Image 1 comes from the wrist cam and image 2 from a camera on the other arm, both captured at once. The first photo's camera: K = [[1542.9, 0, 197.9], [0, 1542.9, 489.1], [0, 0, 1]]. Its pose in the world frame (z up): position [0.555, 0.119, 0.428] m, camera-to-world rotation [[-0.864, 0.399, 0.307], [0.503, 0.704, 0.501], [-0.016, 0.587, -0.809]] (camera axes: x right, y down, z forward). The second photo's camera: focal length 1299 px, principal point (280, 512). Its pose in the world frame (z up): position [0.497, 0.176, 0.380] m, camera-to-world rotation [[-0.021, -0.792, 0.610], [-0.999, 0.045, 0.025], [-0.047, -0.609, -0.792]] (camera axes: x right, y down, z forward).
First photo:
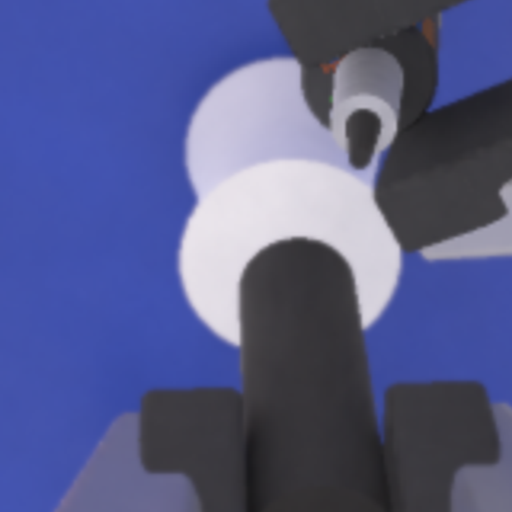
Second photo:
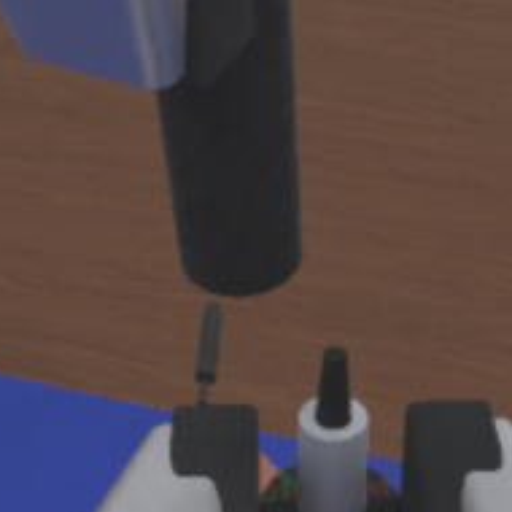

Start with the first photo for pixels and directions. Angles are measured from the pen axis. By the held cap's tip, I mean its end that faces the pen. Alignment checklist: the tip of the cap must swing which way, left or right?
right

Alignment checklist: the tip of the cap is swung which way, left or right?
left

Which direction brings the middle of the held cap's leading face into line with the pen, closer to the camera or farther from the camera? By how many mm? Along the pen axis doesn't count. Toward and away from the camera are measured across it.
Closer, 12.1 mm

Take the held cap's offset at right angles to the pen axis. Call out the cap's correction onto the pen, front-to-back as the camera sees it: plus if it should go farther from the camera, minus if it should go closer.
-12.1 mm

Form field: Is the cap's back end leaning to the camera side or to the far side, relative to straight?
The back end leans 2° to the camera side.

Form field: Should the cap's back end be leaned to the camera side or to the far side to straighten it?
The back end should be leaned 2° to the far side.
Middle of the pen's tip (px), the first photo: (359, 159)
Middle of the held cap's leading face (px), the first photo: (296, 288)
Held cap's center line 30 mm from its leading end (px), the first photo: (315, 480)
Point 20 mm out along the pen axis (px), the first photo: (347, 269)
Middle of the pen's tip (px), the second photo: (335, 353)
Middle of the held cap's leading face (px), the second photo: (241, 256)
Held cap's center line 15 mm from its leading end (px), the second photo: (227, 110)
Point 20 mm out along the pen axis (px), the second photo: (341, 136)
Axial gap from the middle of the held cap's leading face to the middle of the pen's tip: 2.7 mm
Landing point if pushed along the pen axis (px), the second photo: (242, 281)
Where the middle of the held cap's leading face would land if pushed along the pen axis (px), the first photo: (299, 274)
